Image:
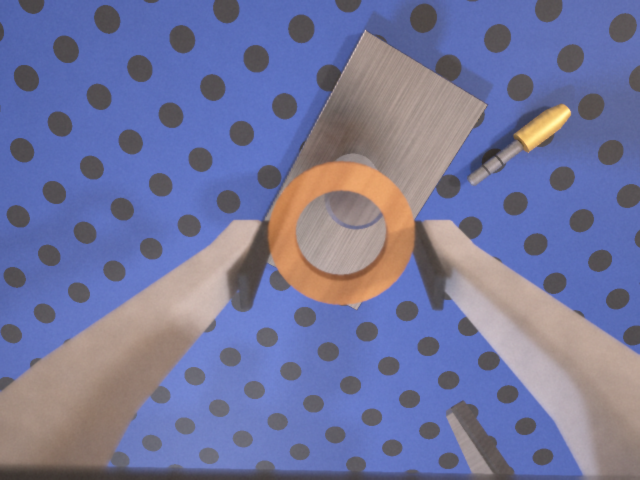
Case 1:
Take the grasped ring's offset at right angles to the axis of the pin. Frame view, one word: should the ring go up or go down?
up
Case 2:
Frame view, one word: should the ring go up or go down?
up
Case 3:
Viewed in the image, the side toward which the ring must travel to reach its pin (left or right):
Right
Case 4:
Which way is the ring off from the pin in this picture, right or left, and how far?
Left, 6.3 mm
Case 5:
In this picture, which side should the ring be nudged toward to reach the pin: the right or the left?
It should be nudged toward the right.
